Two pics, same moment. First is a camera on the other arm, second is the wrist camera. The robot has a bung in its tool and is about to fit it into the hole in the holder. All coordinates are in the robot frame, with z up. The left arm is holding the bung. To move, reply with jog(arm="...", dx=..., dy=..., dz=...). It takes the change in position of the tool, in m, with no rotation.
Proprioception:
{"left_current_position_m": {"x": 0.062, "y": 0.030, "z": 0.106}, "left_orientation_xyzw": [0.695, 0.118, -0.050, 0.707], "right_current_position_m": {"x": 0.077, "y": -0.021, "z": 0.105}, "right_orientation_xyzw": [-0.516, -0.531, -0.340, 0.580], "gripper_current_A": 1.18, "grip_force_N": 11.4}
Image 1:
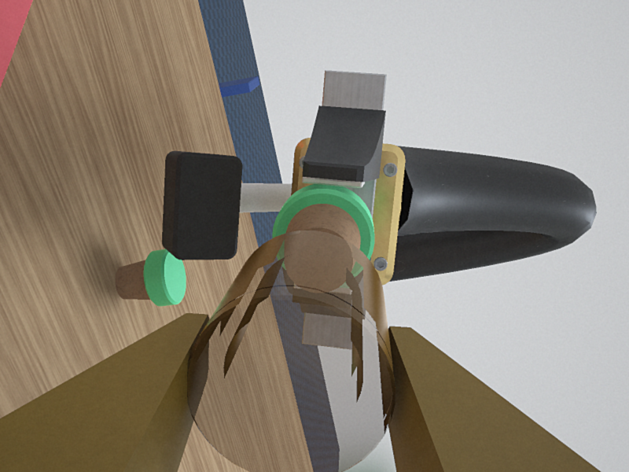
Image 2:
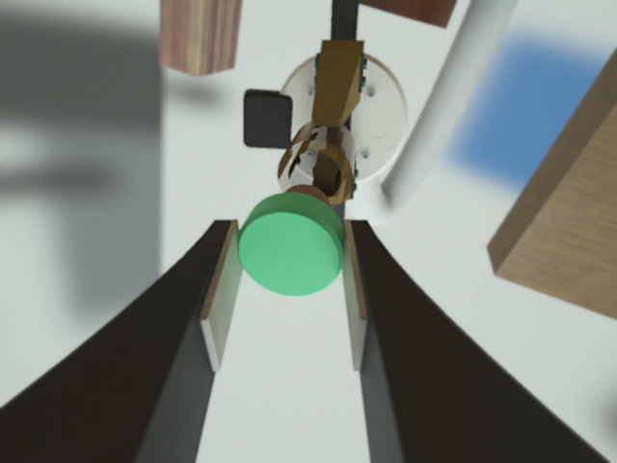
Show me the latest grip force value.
11.4 N
